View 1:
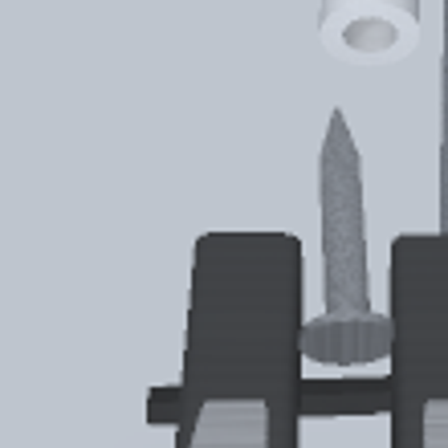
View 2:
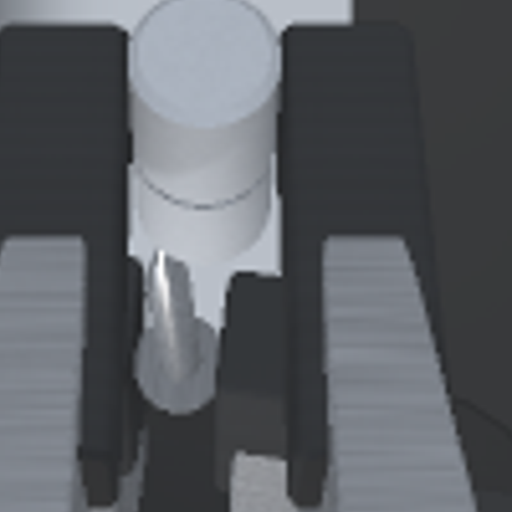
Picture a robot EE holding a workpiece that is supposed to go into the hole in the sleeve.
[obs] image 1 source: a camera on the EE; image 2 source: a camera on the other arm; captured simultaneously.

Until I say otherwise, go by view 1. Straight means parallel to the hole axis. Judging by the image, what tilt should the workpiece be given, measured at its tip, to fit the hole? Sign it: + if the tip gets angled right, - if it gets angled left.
3°

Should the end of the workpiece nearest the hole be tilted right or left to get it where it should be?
right

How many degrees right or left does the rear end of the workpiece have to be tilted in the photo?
3° left.

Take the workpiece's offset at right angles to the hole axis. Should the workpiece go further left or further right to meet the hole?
right

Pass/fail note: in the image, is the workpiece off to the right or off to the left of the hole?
Off to the left
